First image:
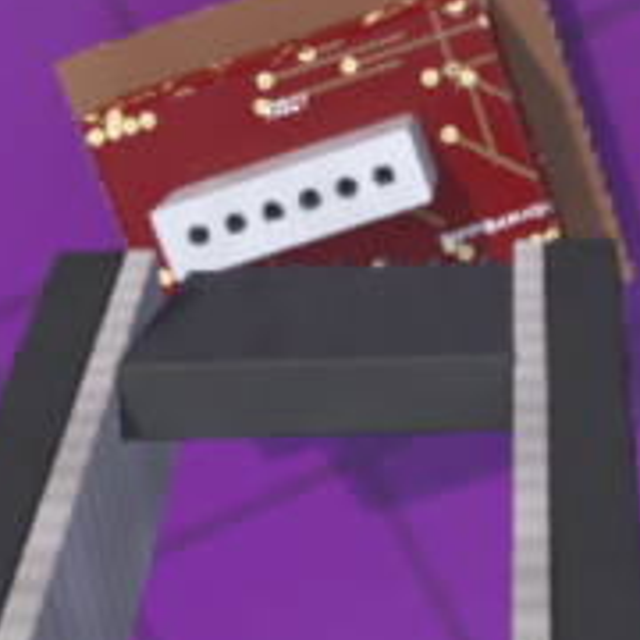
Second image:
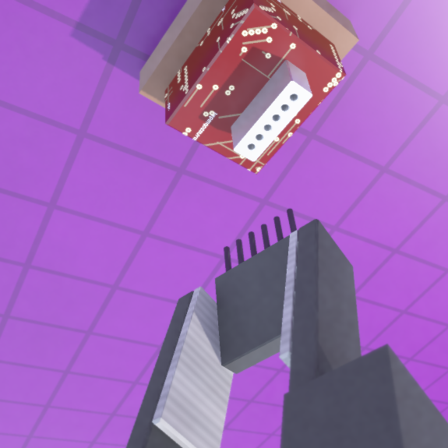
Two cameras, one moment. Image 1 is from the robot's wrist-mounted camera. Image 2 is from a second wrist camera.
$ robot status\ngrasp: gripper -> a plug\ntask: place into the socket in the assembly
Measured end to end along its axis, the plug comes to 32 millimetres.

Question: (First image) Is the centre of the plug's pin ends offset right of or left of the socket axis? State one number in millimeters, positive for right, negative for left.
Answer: 10

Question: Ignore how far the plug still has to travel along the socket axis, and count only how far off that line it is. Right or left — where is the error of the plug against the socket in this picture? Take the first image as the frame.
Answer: Right

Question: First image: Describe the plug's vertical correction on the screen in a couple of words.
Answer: Move it down

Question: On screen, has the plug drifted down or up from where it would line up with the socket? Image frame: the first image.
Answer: Up

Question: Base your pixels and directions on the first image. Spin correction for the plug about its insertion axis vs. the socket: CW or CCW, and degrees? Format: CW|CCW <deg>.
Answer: CCW 17

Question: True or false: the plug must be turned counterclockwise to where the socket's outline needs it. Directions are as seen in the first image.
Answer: True
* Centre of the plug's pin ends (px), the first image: (367, 267)
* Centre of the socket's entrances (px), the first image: (290, 206)
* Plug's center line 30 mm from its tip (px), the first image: (319, 389)
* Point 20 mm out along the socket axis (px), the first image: (257, 256)
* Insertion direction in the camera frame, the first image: [-0.01, -0.26, 0.97]
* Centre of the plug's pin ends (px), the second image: (257, 229)
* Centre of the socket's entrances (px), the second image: (271, 123)
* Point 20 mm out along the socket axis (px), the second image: (282, 172)
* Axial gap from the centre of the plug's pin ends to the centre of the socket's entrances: 31 mm
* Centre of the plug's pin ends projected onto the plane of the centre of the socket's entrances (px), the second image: (244, 147)
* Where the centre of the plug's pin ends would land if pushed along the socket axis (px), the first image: (399, 187)
